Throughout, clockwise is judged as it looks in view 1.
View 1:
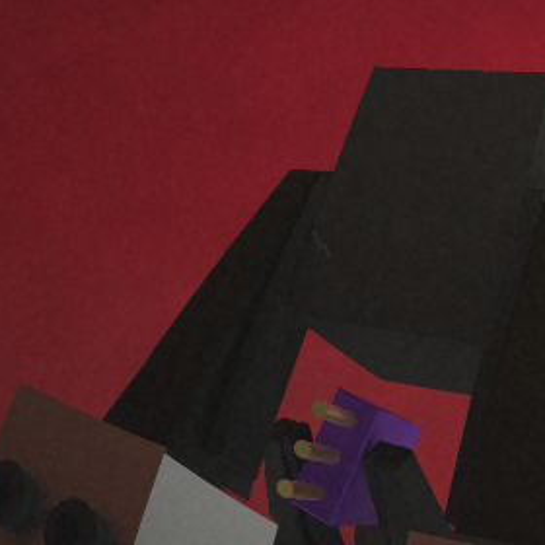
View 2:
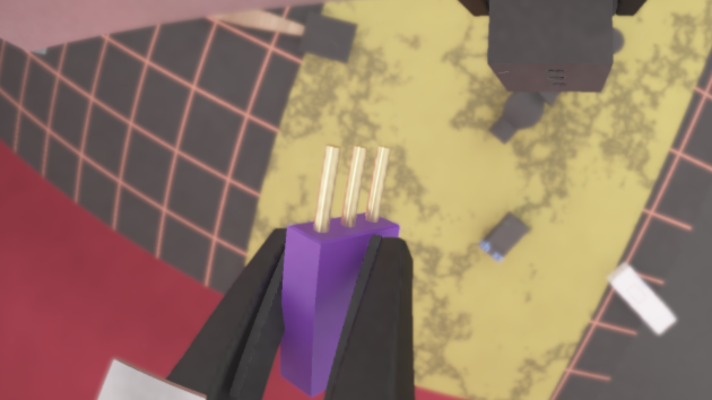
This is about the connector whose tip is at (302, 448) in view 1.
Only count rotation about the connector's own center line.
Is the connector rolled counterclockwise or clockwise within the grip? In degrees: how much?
15.9° clockwise
